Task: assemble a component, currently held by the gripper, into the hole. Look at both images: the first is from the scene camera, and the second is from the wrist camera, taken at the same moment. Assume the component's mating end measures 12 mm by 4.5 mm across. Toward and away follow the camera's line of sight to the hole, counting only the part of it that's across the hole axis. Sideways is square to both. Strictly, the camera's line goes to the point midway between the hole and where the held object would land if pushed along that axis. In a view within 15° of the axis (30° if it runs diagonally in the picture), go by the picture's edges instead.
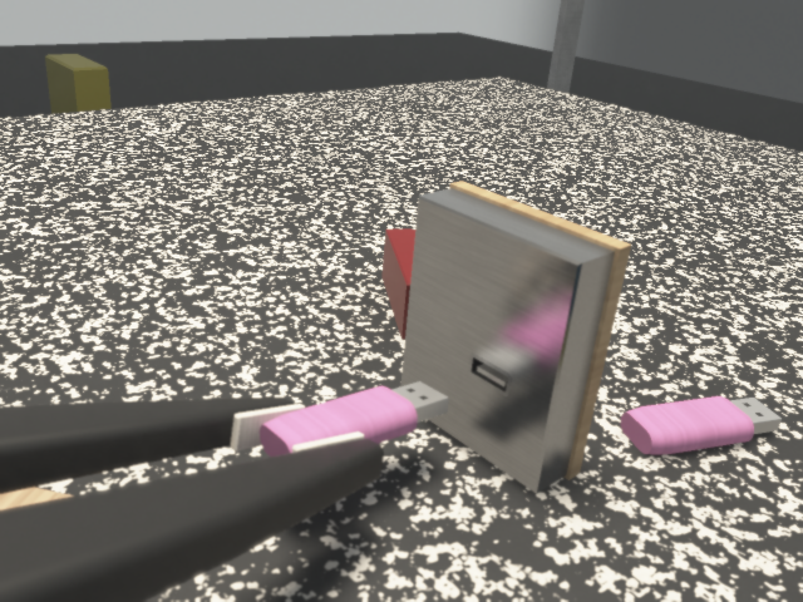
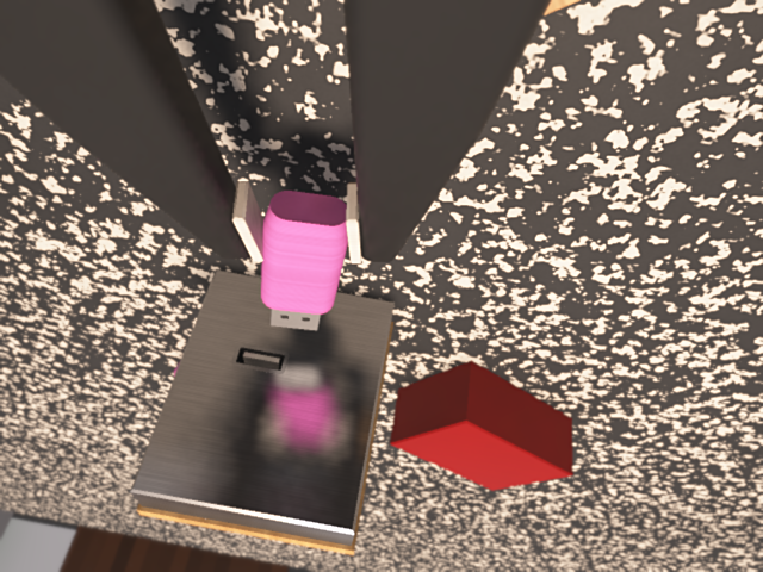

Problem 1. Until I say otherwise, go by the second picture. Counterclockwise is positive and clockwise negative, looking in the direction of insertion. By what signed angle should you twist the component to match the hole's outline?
-8°

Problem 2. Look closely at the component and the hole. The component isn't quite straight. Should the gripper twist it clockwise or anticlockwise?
clockwise

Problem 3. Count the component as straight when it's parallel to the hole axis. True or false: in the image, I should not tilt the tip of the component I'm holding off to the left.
True

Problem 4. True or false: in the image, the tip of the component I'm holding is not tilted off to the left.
False

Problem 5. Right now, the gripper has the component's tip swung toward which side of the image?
Left

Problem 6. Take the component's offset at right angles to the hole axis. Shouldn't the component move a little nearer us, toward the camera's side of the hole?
Yes

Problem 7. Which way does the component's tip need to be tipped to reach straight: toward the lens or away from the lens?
Toward the lens, by 4°.

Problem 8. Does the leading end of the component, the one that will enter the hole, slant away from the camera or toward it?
away

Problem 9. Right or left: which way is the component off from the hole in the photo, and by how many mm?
Right, 9.7 mm

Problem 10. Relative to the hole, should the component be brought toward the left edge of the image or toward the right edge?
It should be brought toward the left edge.
